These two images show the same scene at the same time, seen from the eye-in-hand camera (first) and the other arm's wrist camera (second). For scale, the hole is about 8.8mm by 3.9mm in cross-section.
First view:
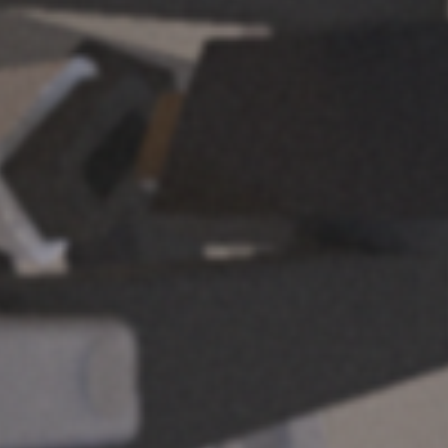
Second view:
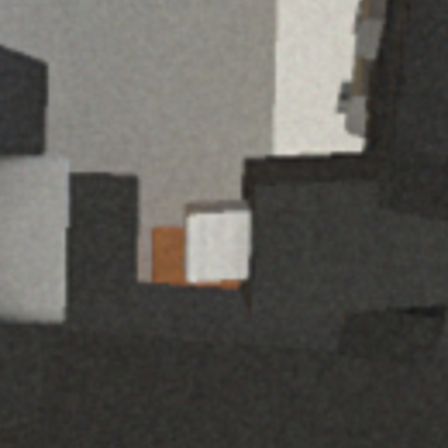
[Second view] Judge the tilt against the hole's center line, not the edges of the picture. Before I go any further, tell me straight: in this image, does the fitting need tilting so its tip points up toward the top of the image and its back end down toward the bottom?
Yes
